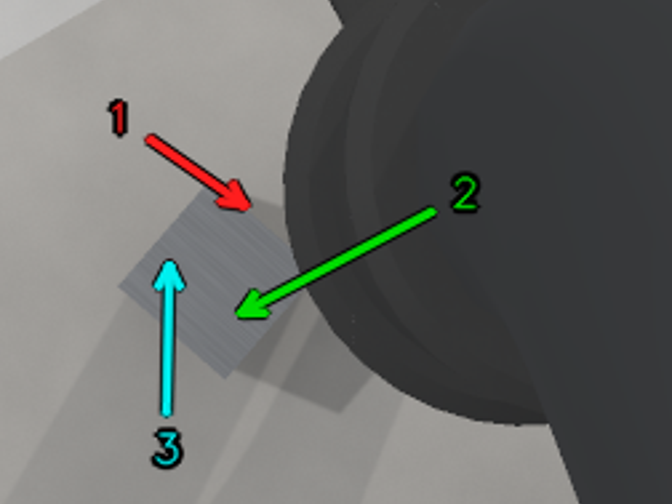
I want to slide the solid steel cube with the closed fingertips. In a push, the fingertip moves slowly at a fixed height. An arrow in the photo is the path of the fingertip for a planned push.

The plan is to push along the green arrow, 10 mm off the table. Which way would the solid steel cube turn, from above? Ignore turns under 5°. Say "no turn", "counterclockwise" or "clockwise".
clockwise
